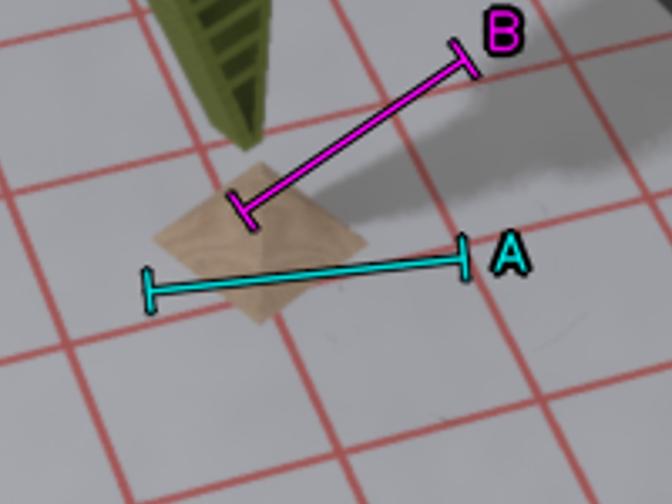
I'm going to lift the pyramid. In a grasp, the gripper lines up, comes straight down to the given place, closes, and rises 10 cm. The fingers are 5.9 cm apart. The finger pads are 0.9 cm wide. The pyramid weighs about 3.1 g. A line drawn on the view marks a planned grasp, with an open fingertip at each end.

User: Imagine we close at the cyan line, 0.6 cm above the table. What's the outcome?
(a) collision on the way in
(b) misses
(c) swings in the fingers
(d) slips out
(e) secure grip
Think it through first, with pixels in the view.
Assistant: Open fingertips: [148, 291] and [463, 258]
Way in: clear.
The fingers overlap it by 0.3 cm from their tips.
They meet a corner or a slope.
That's too steep for friction to hold.
Answer: d
